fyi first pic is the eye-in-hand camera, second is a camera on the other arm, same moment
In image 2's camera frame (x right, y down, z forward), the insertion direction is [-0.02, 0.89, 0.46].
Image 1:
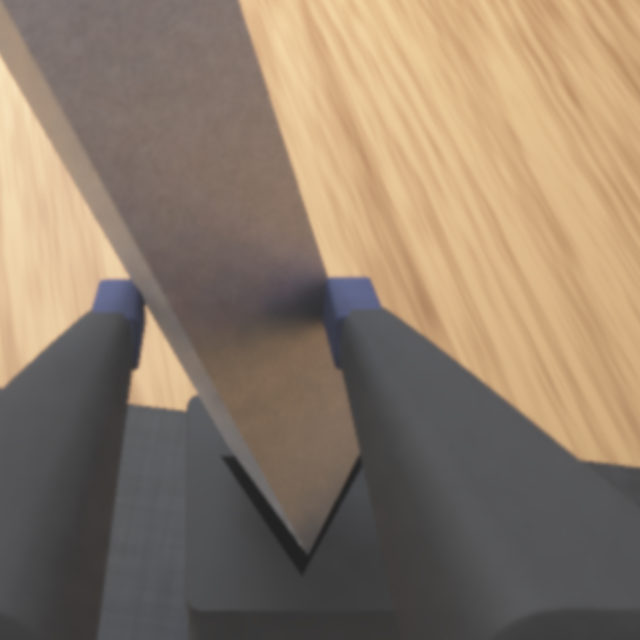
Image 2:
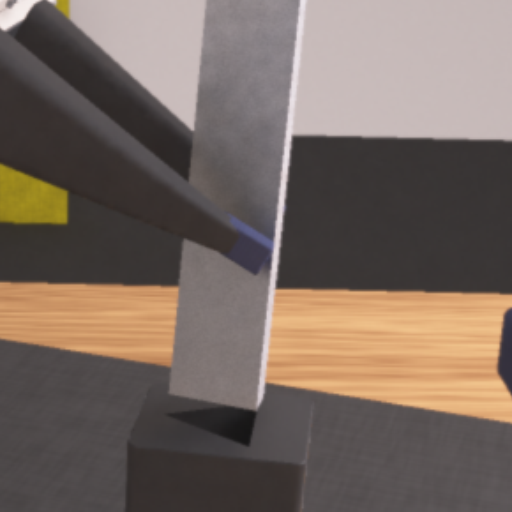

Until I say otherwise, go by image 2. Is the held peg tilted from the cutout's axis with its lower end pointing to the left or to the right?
left
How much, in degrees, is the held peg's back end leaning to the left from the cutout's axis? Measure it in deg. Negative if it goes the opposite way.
-2
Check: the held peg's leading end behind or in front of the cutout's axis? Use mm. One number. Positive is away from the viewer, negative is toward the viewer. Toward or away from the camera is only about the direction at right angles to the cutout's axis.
-0.8
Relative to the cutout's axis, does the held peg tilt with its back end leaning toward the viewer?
no
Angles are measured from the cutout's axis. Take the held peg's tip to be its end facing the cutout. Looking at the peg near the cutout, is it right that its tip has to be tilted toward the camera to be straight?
No
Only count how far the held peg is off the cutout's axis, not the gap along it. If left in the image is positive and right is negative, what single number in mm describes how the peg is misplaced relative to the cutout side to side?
-1.1 mm
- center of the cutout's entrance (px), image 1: (296, 493)
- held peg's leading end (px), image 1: (302, 472)
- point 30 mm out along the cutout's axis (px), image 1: (309, 407)
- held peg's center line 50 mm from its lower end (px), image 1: (222, 307)
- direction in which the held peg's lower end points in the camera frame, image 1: [0.33, 0.54, 0.78]
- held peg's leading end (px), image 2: (229, 400)
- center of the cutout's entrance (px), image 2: (223, 420)
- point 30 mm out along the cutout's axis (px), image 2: (231, 315)
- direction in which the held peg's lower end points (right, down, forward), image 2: [-0.08, 0.98, 0.18]
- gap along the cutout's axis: 6.4 mm
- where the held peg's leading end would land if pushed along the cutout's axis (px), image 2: (227, 422)
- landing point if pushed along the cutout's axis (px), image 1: (299, 488)
